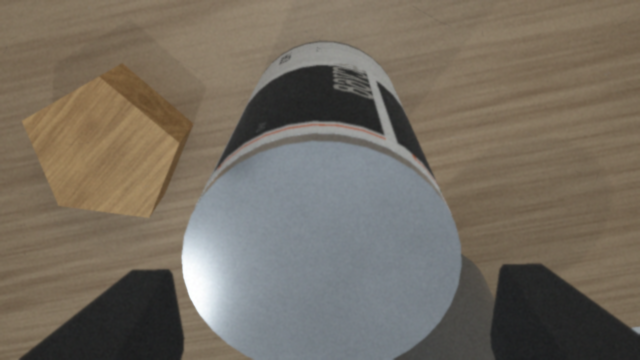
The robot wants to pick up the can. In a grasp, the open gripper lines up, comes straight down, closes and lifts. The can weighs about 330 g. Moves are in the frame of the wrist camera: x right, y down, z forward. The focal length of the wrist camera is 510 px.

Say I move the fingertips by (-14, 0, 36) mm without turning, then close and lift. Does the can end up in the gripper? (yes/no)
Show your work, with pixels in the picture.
Open fingertips: (159, 267) and (378, 263)
Their height above the table: 124 mm
Way in: clear.
Between the pads: nothing. They close 2 mm short of it.
Answer: no

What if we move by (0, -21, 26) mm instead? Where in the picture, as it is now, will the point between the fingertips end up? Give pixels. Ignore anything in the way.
(331, 175)

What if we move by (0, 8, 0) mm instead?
(335, 356)
